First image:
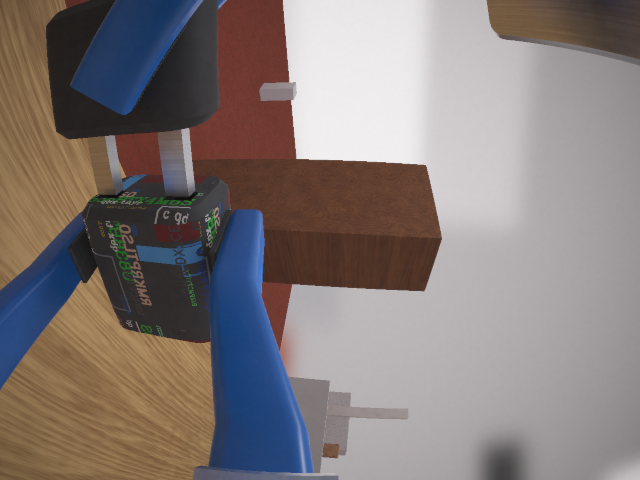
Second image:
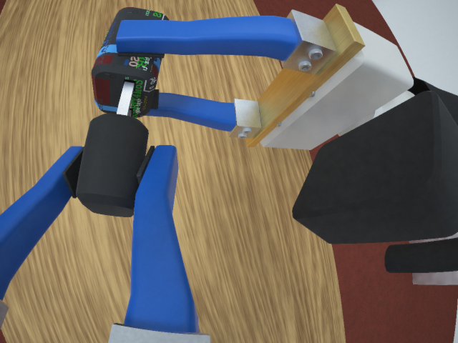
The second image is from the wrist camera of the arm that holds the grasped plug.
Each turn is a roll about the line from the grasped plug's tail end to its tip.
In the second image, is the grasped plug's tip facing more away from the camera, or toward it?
away
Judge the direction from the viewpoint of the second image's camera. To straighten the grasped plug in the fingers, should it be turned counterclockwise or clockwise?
counterclockwise
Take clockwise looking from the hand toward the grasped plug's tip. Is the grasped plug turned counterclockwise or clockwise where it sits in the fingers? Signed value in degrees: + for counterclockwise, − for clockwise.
-22
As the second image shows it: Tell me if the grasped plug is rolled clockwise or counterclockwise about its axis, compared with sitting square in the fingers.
clockwise
